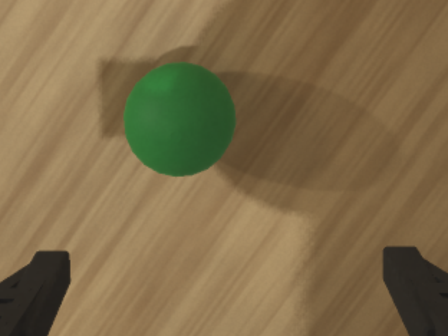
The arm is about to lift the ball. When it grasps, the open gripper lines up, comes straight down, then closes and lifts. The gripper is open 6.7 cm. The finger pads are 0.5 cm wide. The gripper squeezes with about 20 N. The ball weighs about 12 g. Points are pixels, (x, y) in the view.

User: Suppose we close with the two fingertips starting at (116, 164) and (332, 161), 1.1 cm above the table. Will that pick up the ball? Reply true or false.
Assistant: false
